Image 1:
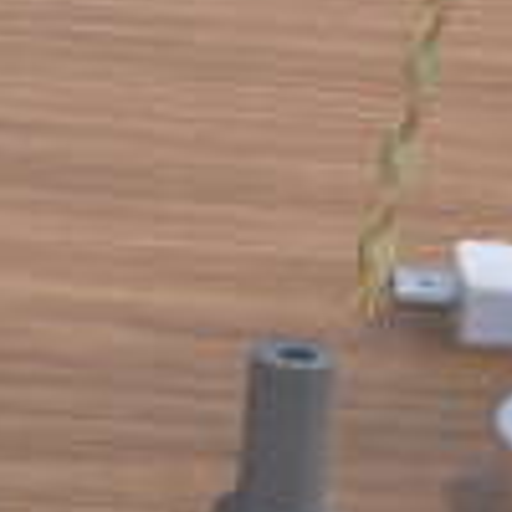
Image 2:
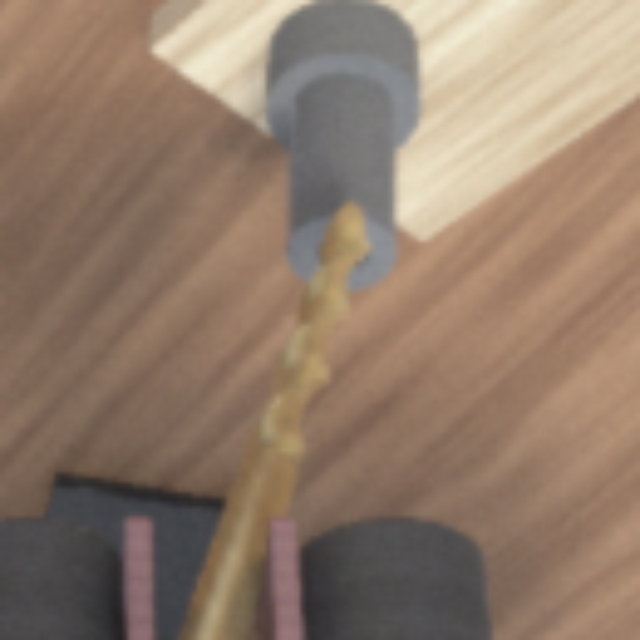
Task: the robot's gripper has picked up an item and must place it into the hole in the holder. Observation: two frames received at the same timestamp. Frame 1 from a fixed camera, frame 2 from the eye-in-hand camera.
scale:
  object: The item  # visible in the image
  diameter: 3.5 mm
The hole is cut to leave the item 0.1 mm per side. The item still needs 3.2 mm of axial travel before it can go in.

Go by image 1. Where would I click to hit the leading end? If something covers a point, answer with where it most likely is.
(360, 315)
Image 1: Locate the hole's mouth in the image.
(294, 353)
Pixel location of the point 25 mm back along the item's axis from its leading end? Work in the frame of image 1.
(427, 53)
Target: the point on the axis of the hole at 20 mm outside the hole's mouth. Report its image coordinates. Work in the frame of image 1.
(316, 147)
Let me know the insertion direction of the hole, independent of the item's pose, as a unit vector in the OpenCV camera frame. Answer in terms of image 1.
[-0.06, 0.94, 0.34]
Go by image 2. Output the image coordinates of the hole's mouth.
(341, 253)
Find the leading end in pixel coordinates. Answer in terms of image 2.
(354, 223)
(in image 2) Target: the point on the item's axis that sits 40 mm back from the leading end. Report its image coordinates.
(245, 541)
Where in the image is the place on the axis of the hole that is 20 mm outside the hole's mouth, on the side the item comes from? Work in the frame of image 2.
(340, 461)
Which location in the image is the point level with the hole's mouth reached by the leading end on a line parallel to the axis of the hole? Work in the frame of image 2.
(354, 191)
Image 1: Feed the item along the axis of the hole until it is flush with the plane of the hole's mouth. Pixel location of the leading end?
(357, 348)
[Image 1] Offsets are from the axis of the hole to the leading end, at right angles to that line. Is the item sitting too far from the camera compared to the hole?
Yes
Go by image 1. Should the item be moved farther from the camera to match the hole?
No
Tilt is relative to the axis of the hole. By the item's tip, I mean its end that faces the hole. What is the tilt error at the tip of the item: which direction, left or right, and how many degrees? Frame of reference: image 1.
Left, 8°
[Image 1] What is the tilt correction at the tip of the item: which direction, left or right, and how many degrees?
Right, 8°
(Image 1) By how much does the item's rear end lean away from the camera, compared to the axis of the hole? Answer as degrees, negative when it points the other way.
18
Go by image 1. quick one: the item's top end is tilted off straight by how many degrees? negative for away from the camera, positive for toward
-18°
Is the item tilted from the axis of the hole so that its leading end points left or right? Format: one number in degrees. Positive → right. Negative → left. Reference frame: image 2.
9
